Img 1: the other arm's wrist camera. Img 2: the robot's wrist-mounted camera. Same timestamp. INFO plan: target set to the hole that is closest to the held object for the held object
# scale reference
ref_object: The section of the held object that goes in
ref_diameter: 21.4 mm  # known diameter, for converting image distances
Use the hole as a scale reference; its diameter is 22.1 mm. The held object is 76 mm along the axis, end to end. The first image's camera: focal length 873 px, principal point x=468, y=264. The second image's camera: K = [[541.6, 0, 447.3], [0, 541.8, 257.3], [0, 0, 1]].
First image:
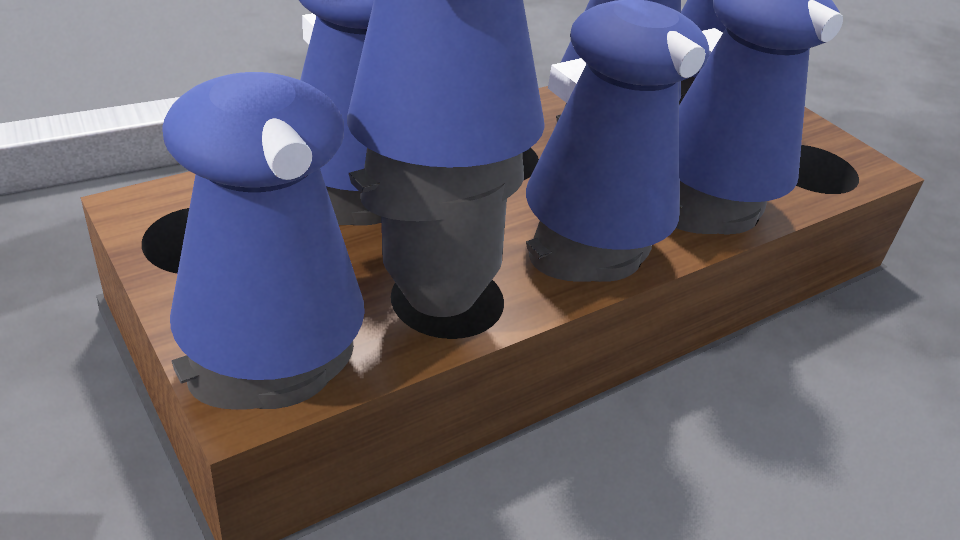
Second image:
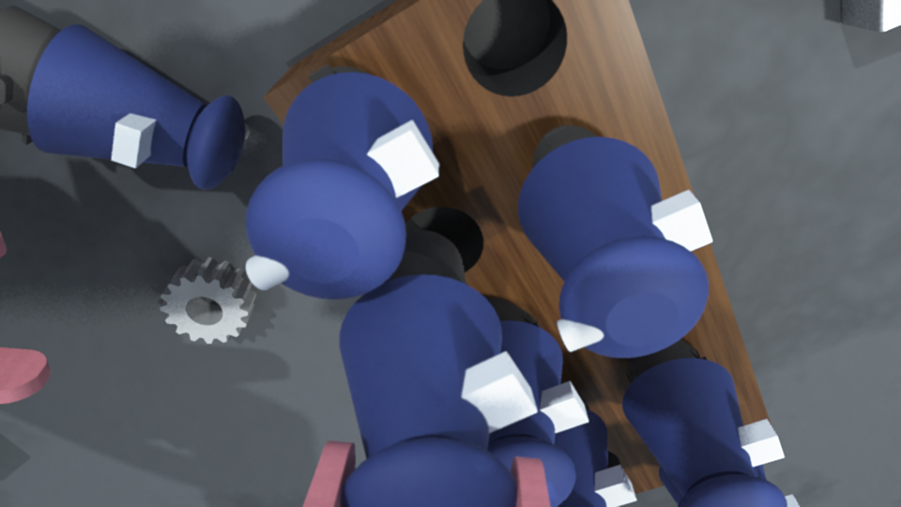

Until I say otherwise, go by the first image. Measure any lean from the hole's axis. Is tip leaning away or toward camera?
toward
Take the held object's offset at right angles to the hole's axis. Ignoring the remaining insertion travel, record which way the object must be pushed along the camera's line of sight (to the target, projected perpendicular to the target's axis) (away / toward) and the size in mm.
Away, 6.3 mm
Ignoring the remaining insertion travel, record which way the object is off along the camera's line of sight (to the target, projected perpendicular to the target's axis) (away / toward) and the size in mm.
Toward, 6.3 mm
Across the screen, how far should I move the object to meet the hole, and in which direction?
1.2 mm to the right
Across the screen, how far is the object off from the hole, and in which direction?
1.2 mm to the left
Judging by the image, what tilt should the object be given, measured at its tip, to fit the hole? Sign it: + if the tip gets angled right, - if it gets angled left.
-3°
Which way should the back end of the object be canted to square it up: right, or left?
It should be canted right.
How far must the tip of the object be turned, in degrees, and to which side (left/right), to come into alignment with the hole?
3 degrees, left
